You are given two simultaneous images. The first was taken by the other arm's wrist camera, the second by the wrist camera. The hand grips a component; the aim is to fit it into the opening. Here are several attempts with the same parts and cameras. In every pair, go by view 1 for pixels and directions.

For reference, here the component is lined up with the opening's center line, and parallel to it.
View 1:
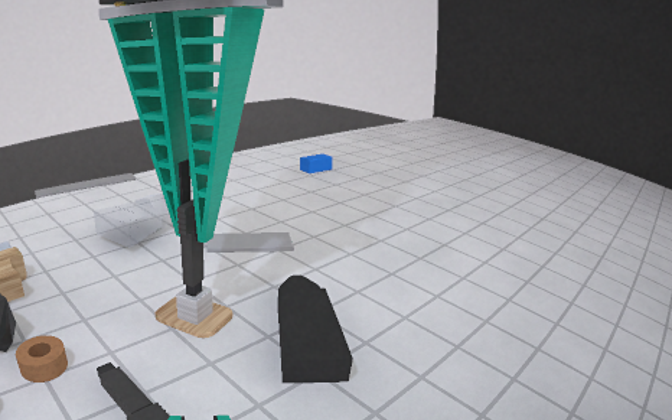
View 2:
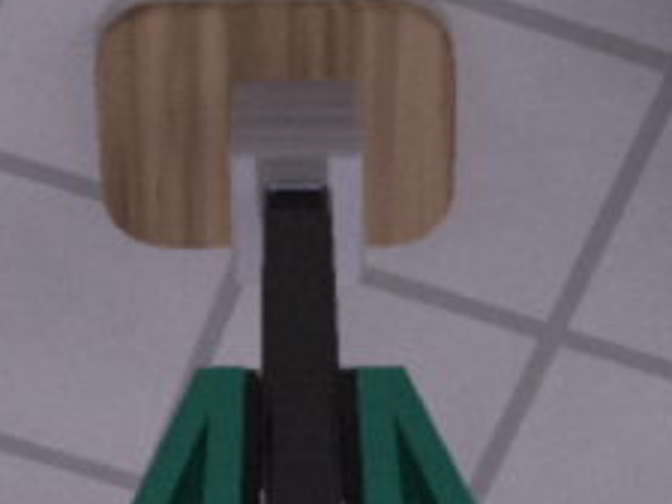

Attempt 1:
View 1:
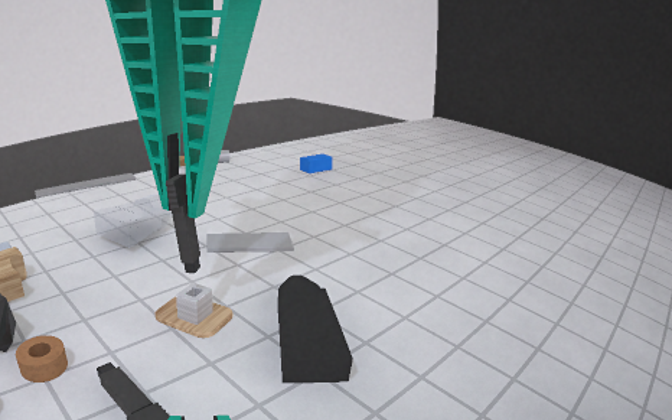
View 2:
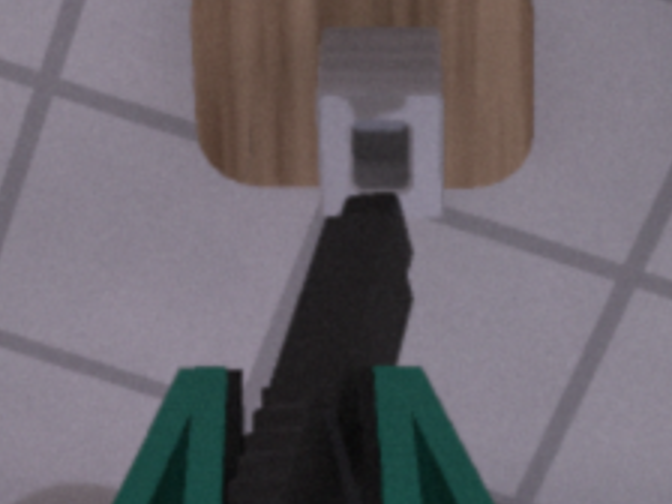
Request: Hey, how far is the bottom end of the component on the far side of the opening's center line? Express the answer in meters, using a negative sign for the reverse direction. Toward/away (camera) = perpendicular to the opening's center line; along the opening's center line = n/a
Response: 0.0000

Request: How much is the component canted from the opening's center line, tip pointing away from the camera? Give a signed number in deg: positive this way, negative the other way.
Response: -6

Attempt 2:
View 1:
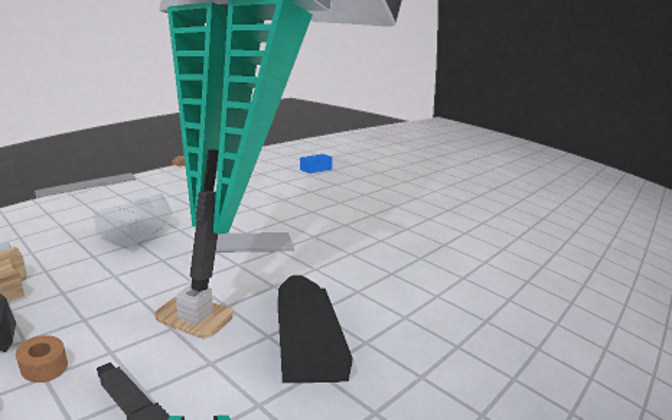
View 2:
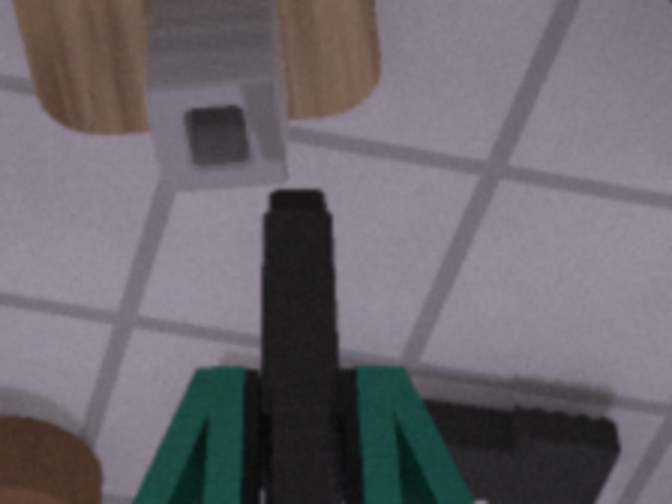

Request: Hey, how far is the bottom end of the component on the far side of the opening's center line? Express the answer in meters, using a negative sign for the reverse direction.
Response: -0.0087

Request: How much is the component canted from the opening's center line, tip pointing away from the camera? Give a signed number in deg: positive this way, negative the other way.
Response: -11

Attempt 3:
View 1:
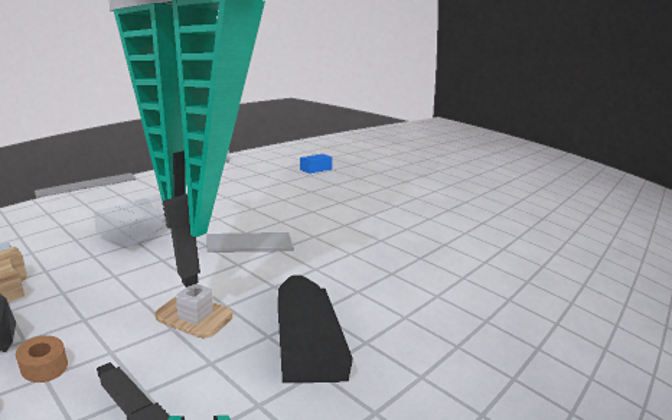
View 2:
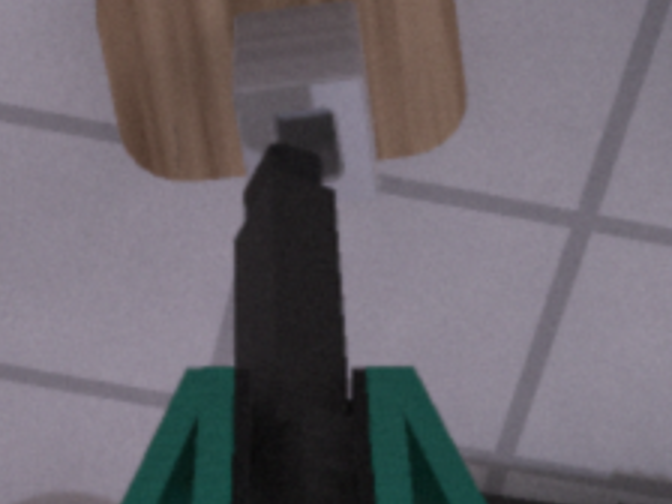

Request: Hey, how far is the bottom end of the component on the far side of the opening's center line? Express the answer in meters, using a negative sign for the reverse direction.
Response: 0.0017

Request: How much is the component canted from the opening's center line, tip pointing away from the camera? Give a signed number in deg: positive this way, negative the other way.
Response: 5
